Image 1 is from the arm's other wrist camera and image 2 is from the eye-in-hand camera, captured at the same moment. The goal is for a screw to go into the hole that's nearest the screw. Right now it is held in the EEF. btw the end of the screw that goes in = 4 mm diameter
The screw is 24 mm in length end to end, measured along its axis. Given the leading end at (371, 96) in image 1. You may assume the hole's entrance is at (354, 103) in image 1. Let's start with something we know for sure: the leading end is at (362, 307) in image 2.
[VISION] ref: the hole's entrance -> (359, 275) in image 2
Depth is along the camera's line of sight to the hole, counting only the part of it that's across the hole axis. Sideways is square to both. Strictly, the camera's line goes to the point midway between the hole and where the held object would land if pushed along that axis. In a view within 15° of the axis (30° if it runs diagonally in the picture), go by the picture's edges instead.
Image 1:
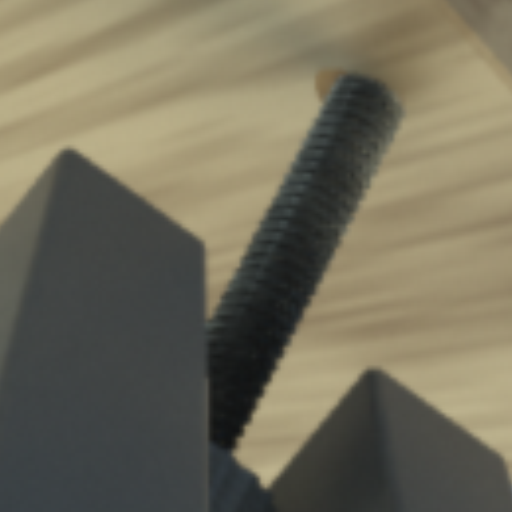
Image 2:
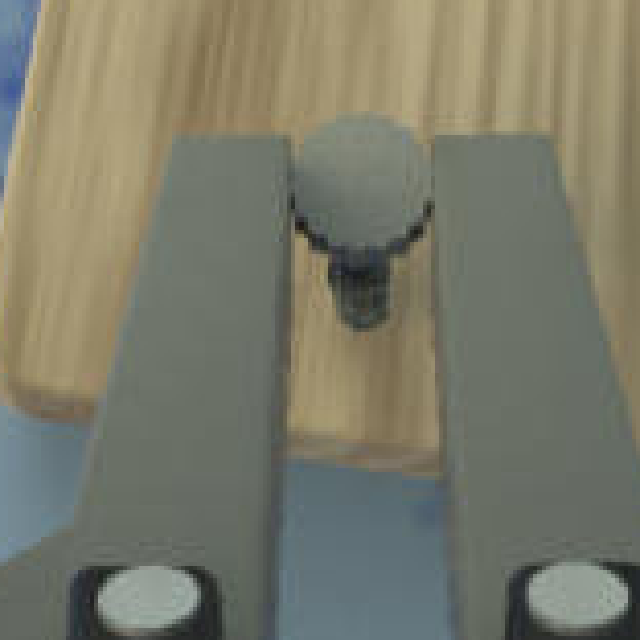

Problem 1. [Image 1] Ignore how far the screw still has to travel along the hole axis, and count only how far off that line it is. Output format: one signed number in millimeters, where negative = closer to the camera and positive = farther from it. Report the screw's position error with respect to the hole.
-2.5
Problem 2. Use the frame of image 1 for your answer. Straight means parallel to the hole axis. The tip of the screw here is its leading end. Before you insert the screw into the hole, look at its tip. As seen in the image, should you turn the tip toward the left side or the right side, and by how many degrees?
The right side, 9.7 degrees
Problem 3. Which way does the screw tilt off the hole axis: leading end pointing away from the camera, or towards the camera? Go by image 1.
towards
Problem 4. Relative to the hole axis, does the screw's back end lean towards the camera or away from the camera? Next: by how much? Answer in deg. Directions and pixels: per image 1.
away, 1.8°
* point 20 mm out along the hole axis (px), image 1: (119, 399)
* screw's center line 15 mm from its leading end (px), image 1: (239, 351)
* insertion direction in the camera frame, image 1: [0.57, -0.59, 0.57]
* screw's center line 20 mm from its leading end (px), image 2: (361, 204)
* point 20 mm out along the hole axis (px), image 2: (409, 170)
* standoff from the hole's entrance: 0.5 mm
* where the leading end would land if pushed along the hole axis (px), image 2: (360, 309)
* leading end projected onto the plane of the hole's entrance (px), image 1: (376, 89)
